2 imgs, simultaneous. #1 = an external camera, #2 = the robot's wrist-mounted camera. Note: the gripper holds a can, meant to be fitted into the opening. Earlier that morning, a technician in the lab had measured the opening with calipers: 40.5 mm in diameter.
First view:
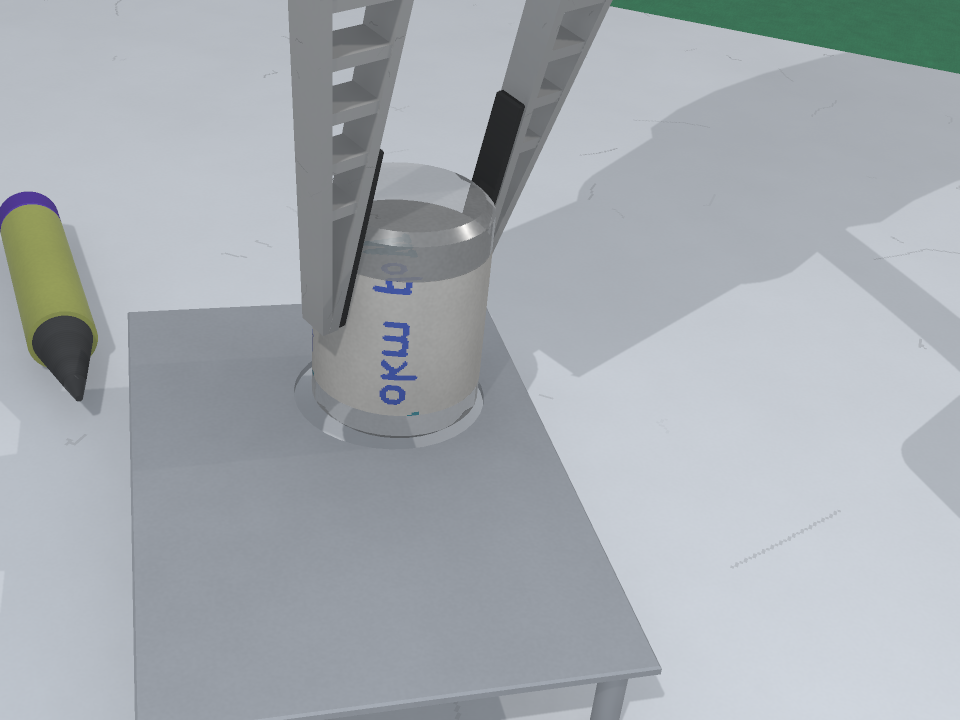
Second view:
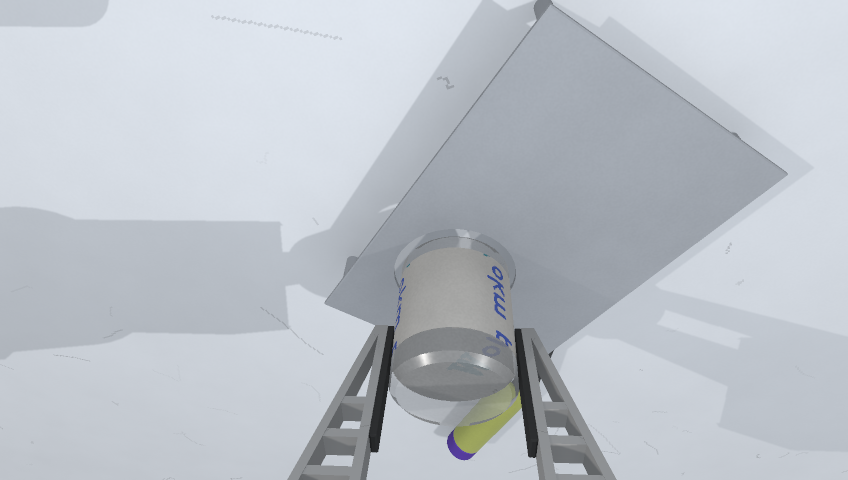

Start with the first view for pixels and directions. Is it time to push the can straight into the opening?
Yes. It's lined up and straight, so guide it straight in.
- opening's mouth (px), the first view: (389, 391)
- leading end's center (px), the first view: (394, 394)
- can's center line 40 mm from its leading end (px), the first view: (404, 225)
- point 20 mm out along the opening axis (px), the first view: (394, 311)
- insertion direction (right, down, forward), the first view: [-0.09, 0.84, 0.54]
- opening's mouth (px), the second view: (454, 275)
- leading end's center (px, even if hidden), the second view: (454, 272)
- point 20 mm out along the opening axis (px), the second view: (454, 322)
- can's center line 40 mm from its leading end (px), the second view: (453, 375)
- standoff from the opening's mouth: 0.2 mm
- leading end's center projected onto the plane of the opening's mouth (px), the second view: (454, 271)
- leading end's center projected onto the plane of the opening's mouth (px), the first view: (394, 395)
